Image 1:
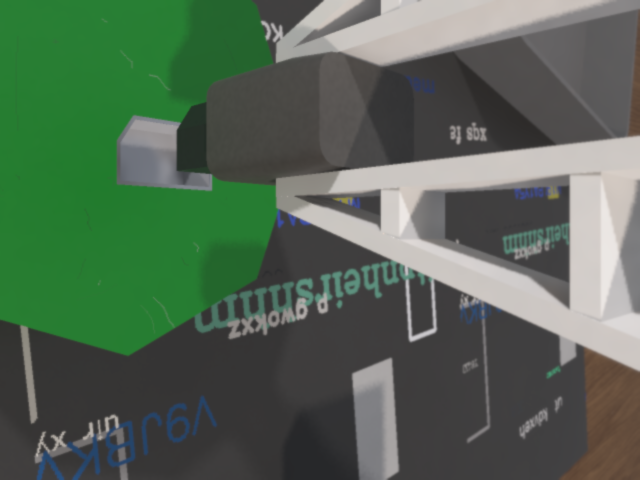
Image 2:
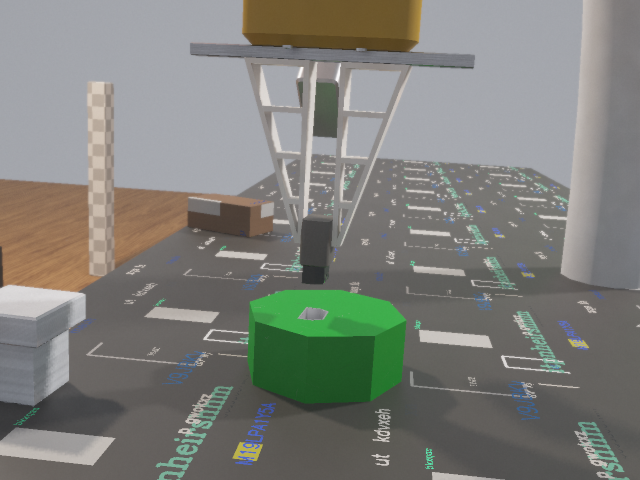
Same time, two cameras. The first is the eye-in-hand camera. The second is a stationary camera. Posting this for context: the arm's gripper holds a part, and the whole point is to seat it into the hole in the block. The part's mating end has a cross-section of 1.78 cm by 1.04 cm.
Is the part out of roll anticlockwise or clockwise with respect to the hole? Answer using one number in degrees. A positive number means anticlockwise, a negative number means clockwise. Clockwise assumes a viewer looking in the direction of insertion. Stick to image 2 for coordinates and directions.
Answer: 0.0
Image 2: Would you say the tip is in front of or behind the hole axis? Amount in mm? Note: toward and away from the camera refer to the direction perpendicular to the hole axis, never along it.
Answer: behind, 0.3 mm
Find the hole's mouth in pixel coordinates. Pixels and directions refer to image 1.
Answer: (167, 154)
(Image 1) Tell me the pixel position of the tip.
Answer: (223, 143)
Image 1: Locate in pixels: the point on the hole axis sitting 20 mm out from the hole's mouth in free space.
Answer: (233, 142)
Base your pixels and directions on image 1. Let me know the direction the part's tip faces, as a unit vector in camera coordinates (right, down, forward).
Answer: [-0.73, 0.00, 0.69]
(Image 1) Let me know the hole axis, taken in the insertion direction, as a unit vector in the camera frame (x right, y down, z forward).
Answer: [-0.73, 0.00, 0.69]
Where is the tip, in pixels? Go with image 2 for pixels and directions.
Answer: (315, 280)
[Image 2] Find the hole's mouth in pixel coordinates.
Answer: (314, 314)
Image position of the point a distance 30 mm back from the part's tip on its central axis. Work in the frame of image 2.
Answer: (319, 220)
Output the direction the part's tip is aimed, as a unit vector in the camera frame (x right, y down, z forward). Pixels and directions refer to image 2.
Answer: [-0.06, 0.98, 0.20]
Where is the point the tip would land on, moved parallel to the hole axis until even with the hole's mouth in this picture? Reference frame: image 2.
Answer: (314, 313)
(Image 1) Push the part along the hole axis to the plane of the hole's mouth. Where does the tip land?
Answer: (165, 154)
